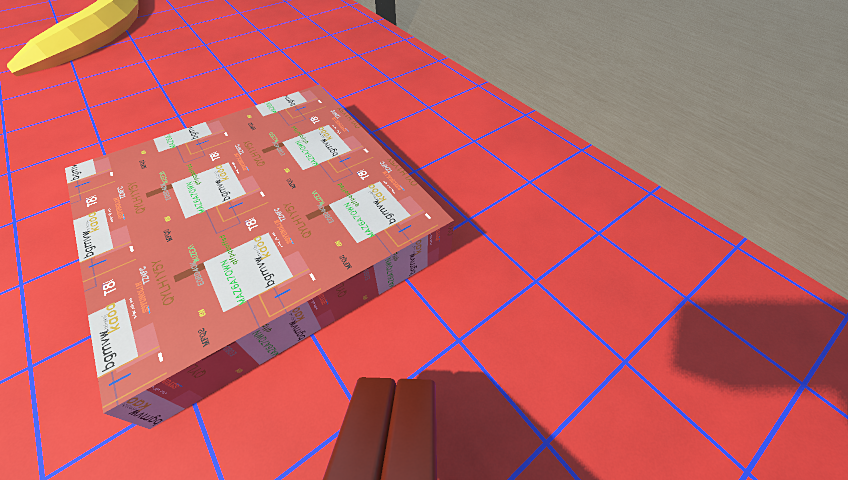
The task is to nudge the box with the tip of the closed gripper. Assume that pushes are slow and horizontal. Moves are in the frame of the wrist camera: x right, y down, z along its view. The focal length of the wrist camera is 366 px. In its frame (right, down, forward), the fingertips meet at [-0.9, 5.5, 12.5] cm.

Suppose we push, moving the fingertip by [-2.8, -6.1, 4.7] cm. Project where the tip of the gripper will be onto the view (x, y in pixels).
[344, 227]

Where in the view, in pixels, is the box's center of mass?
[257, 210]

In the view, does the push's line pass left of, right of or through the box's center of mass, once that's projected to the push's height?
Right of it

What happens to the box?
It slides, and turns counterclockwise by about 10° (seen from above).
